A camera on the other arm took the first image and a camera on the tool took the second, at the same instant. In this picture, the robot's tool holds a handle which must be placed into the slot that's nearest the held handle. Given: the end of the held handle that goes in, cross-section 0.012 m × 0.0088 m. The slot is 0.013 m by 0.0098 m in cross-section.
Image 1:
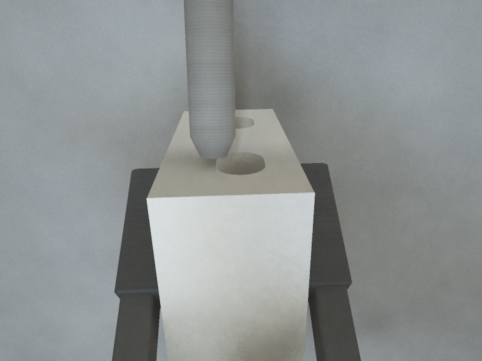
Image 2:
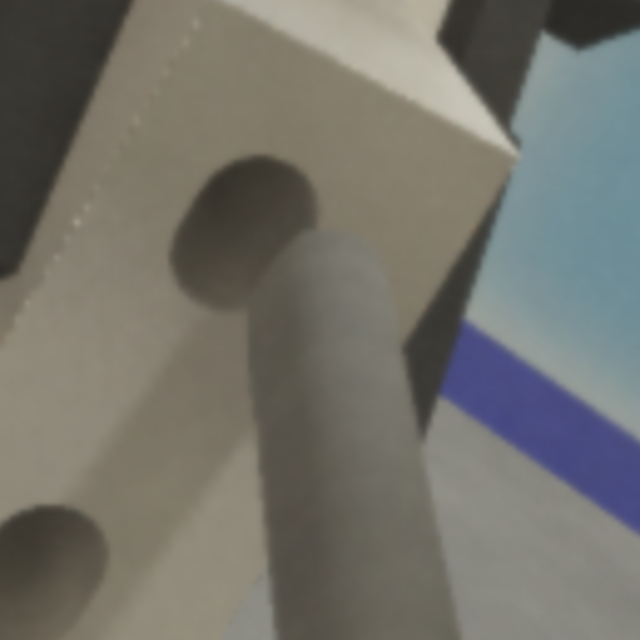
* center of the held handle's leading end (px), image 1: x=213, y=155
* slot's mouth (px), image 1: x=240, y=162
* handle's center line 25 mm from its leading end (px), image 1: x=209, y=20
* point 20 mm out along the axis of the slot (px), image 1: x=238, y=59
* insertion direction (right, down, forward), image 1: [0.02, 0.91, 0.41]
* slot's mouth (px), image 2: x=244, y=234
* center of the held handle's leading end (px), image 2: x=311, y=268
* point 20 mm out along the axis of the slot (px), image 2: x=290, y=353
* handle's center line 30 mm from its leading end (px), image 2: x=349, y=524
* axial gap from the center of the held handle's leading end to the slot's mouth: 1.9 mm
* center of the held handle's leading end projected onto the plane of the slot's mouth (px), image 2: x=306, y=258
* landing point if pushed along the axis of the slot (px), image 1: x=214, y=164
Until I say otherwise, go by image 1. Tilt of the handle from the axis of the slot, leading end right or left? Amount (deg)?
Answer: left, 1 degree
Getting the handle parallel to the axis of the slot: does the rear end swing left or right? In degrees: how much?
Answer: left, 1 degree
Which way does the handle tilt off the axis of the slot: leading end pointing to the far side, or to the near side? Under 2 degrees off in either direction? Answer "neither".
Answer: near side
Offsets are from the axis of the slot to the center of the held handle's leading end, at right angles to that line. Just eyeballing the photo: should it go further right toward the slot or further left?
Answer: It should go further right.
